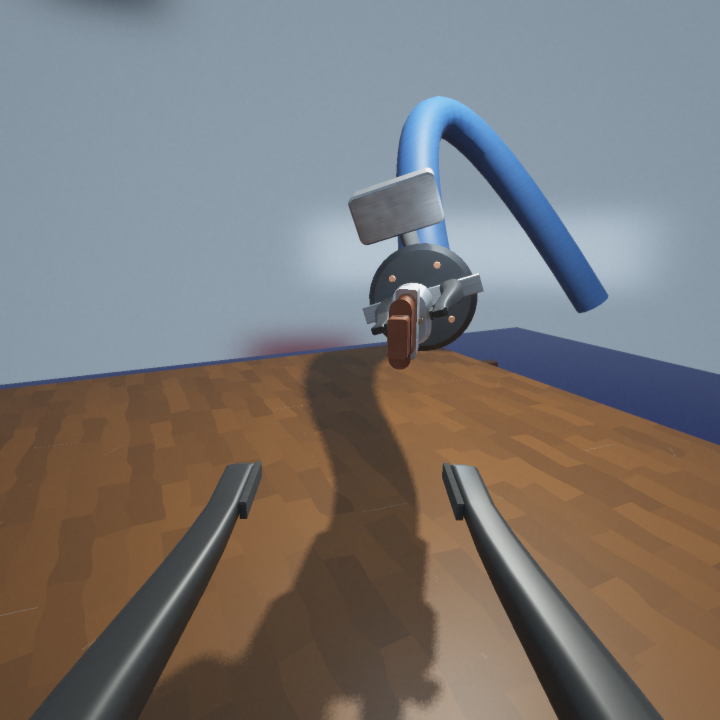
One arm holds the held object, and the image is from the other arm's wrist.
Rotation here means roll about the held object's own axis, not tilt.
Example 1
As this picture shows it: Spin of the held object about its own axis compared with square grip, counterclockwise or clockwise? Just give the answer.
Clockwise
